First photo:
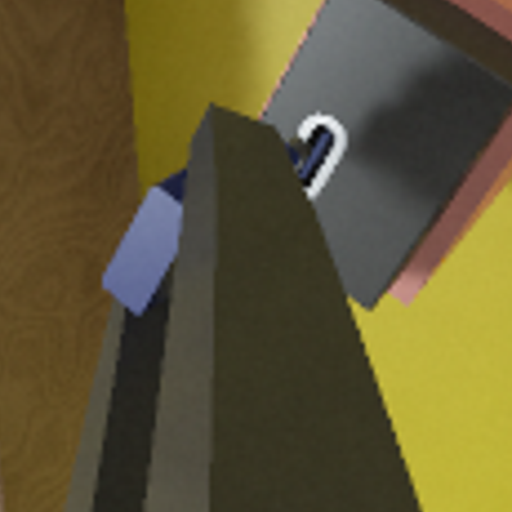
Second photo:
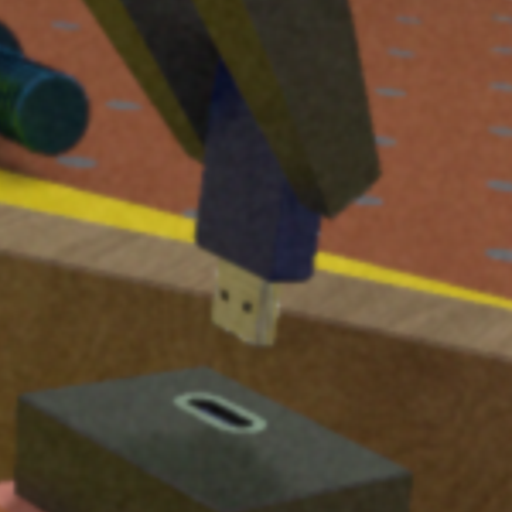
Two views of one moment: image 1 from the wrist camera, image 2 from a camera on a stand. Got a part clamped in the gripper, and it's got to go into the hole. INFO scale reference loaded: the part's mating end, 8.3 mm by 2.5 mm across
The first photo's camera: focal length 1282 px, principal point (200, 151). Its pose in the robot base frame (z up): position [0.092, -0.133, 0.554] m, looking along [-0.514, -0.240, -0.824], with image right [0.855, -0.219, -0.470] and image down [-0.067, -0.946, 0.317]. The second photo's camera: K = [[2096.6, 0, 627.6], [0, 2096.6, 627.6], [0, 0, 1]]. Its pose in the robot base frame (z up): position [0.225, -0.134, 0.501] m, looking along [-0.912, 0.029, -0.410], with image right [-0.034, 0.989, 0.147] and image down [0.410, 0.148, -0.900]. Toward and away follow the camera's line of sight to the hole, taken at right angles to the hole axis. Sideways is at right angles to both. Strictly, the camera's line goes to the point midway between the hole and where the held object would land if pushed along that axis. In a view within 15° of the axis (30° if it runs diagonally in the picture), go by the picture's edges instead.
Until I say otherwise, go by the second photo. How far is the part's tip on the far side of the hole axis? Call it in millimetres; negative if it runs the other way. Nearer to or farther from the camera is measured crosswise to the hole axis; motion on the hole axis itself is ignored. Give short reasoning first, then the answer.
The second photo: tip at (241, 333), hole at (220, 413)
The first photo: tip at (287, 167), hole at (311, 157)
Let g be the gap along the axis, d the offset away from the second photo's camera, and s the offset to the right in the second photo
s ≈ 1.5 mm
In the second photo it looks 7.8 mm out along the axis: 0.94 g + 0.34 d = 7.8
In the first photo it looks 2.7 mm out along the axis: 0.51 g + 0.81 d - 0.3 s = 2.7
Solving: g = 8.9 mm, d = -1.7 mm
Final answer: -1.7
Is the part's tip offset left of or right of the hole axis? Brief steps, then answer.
Tip at (241, 333), hole at (220, 413)
Gap along the axis ≈ 8.9 mm
Pushed straight in, it lands at (235, 420)
Its miss has a component of 15.5 px right
Scale that way ≈ 10.35 px/mm
Offset = 15.5 / 10.35 = 1.5 mm
Final answer: right
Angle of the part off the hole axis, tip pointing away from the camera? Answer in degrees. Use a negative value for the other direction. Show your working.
If it were straight, the part would be seen about 72° from end-on
It's seen about 74° from end-on
Its back end leans 74 - 72 = 2° farther from the camera, so its tip points closer to the camera
Final answer: -2
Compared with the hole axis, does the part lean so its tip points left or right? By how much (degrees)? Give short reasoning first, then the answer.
Tip at (241, 333)
10 mm back along its center line: (256, 232)
If it were straight, that would be at (249, 232)
The difference has a component of 7.2 px right
At about 10.77 px/mm, that's 7.2 / 10.77 = 0.7 mm
Its back end leans asin(0.7 / 10) = 4° that way, so its tip points left
Final answer: left, 4°
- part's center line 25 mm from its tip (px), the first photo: (160, 243)
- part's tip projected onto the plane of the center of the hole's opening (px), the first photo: (320, 141)
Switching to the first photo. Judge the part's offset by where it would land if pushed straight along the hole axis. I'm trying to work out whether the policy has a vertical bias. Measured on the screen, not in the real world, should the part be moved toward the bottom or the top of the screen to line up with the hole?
Bottom
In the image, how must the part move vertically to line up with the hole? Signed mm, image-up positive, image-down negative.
-0.8 mm
